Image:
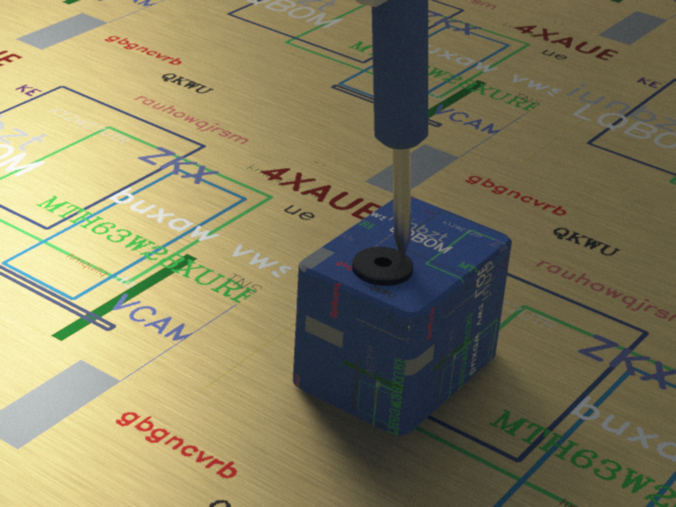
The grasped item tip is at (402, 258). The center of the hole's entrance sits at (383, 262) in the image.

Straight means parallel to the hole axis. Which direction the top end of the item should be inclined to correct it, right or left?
It should be inclined to the right.

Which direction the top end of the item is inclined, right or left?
It is inclined to the left.

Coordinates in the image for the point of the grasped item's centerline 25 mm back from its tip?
(401, 166)

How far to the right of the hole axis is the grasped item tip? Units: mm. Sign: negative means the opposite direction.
5

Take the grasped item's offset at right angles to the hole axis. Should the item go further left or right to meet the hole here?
left

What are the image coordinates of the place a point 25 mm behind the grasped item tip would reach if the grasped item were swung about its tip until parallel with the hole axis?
(411, 169)

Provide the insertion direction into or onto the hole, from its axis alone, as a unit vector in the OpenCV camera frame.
[-0.06, 0.85, 0.53]

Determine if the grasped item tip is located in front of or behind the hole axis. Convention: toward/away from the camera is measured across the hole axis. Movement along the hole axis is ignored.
behind

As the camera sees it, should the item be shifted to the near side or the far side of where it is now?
the near side

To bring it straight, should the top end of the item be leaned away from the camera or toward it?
Lean it 3 degrees toward the camera.

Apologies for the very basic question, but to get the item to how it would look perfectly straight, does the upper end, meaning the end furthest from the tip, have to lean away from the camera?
No

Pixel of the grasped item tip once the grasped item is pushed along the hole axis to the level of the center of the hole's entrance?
(402, 259)

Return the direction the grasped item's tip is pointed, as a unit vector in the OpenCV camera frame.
[0.03, 0.88, 0.48]

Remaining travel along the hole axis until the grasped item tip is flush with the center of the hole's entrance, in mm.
0 mm
